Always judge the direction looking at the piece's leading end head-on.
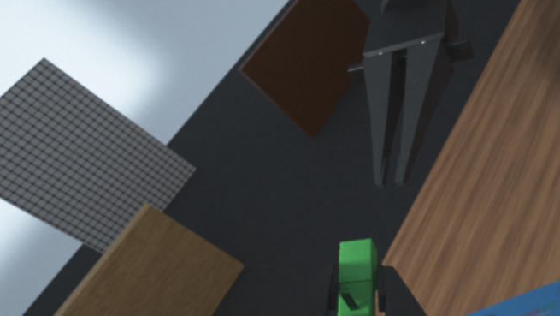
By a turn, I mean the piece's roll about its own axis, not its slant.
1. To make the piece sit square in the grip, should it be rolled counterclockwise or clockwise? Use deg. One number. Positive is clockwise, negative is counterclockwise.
-16.4

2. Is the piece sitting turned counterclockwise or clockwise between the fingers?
clockwise
